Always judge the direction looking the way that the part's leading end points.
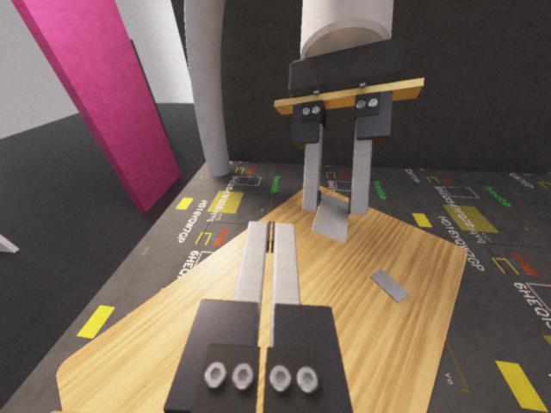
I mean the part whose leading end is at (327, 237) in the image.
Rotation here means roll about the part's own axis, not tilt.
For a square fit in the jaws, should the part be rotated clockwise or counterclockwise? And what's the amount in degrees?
clockwise, 22.6°
